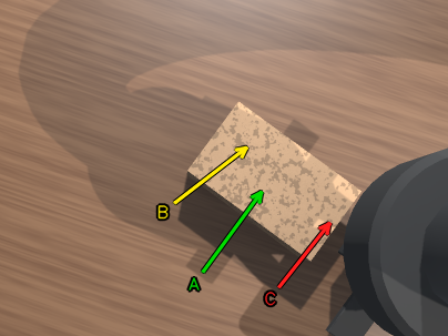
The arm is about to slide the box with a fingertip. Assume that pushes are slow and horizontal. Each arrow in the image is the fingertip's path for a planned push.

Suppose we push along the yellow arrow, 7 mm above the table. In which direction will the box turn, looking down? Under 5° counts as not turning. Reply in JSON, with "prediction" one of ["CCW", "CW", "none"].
{"prediction": "CW"}
